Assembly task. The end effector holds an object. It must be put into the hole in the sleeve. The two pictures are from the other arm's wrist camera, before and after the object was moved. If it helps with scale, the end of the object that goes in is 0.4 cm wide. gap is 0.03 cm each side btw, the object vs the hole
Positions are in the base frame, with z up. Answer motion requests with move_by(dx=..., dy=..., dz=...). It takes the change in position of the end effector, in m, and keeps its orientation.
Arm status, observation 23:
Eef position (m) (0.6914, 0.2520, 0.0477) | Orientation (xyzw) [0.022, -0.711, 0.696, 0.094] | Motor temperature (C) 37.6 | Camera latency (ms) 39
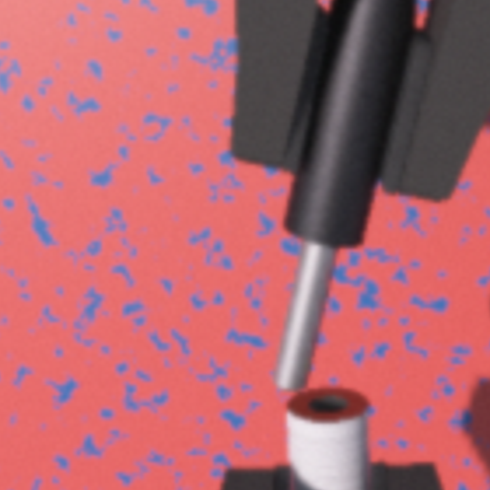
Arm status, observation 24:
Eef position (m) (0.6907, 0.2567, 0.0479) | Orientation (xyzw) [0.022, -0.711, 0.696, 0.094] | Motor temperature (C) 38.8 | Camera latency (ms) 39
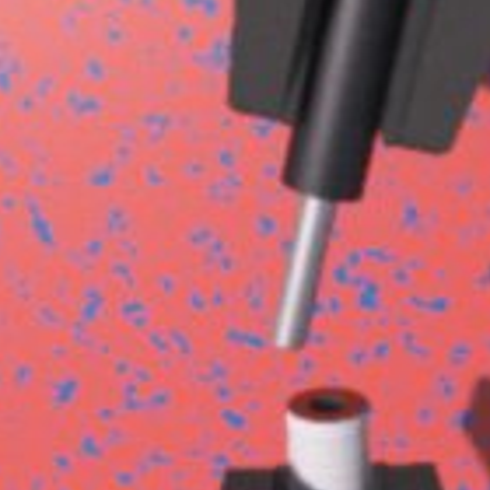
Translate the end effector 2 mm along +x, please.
move_by(dx=0.0020, dy=0.0000, dz=0.0000)
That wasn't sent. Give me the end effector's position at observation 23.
(0.6914, 0.2520, 0.0477)
